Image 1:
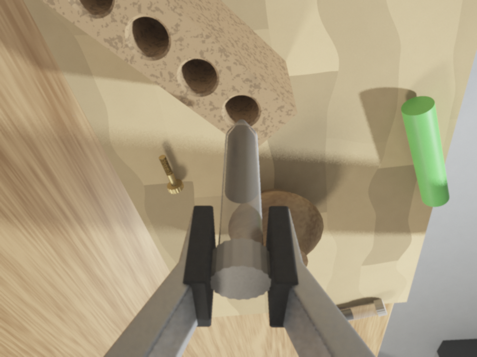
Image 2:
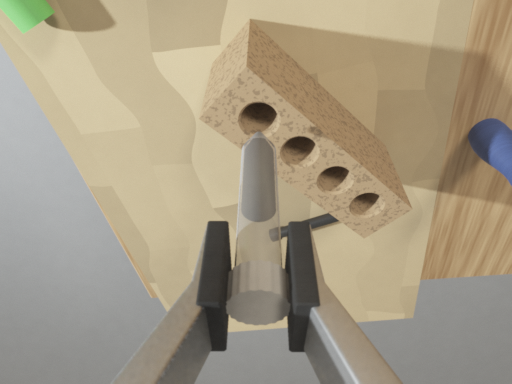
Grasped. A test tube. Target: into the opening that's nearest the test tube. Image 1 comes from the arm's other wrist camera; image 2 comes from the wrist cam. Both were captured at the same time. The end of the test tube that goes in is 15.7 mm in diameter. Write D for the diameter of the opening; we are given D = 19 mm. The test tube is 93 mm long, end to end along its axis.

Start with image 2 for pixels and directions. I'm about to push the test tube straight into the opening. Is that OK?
Yes. It's lined up and straight, so push it straight in.
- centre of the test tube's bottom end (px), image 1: (241, 122)
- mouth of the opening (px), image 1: (241, 111)
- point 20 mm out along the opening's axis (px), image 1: (241, 132)
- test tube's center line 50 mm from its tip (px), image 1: (241, 189)
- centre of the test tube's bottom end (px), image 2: (259, 135)
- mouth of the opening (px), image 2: (259, 120)
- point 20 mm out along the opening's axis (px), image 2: (259, 143)
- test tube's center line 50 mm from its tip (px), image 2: (258, 207)
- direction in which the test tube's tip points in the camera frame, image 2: [0.01, -0.66, 0.75]
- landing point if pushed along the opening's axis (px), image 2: (259, 122)
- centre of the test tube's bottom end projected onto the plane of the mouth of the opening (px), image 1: (241, 110)
